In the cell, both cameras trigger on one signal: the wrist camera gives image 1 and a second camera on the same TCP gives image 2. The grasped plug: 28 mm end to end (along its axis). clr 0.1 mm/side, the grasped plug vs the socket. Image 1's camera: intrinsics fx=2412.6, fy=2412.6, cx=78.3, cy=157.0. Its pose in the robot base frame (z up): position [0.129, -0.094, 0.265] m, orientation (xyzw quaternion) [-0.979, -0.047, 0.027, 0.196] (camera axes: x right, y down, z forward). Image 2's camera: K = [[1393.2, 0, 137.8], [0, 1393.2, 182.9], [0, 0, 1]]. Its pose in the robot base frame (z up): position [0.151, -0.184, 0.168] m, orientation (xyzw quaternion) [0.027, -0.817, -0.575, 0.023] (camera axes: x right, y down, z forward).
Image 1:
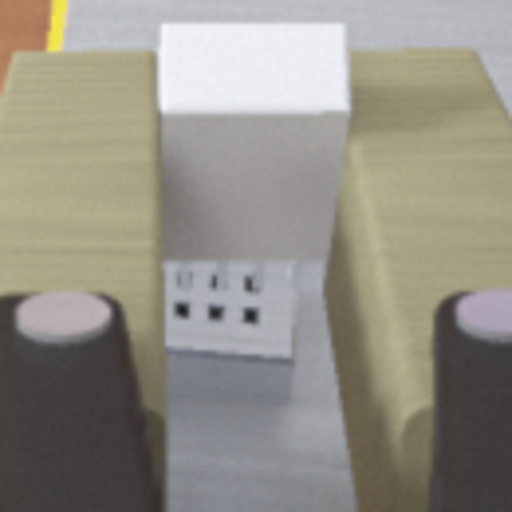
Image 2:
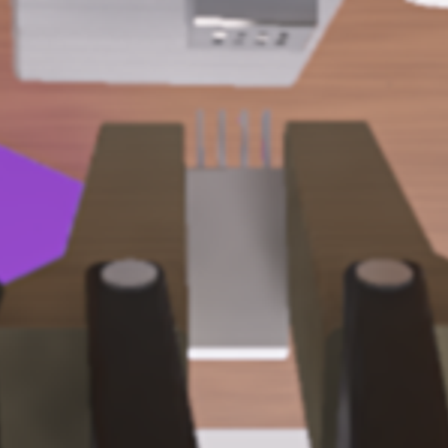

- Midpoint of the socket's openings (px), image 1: [200, 295]
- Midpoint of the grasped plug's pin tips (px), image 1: [239, 269]
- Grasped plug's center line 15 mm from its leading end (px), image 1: [246, 167]
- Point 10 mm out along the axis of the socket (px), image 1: [203, 235]
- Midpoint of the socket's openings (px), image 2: [250, 38]
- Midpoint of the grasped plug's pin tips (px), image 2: [232, 114]
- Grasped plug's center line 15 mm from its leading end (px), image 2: [234, 241]
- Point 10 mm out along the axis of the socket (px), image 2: [252, 118]
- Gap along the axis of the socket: 10.3 mm
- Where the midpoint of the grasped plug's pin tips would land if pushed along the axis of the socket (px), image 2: [231, 30]
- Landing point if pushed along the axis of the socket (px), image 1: [234, 329]

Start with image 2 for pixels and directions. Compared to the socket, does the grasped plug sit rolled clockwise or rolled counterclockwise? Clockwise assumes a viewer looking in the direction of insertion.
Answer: Counterclockwise

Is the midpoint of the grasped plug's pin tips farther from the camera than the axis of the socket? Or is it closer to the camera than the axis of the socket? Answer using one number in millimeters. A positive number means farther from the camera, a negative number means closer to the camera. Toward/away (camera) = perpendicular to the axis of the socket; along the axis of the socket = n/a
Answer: -2.9

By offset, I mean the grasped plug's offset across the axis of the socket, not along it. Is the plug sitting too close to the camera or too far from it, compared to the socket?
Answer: Too close

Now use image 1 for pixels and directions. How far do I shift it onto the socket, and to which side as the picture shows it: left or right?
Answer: 2.7 mm to the left

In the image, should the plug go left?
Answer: Yes
